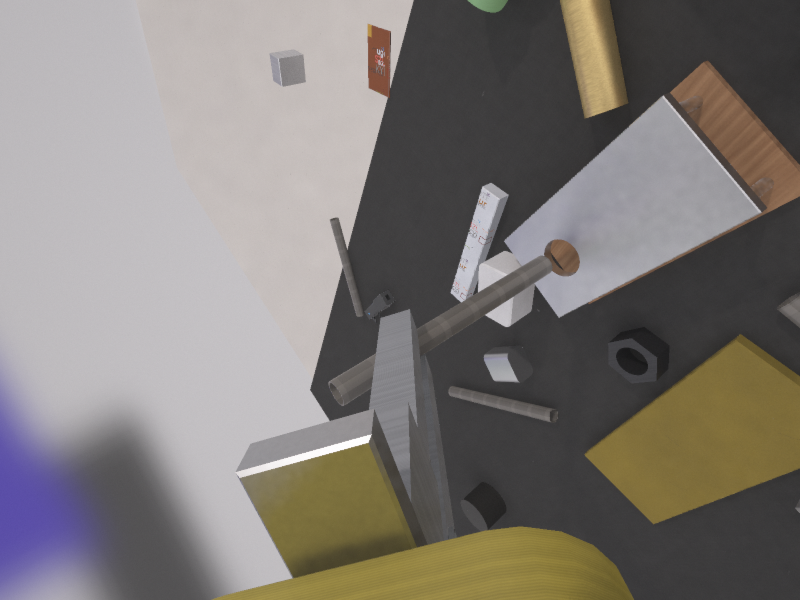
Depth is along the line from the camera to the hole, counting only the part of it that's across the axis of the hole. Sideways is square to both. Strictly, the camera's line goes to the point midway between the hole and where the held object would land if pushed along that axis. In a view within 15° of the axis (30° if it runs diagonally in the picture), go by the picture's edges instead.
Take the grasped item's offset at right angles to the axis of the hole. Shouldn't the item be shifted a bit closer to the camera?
Yes
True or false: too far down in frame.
False
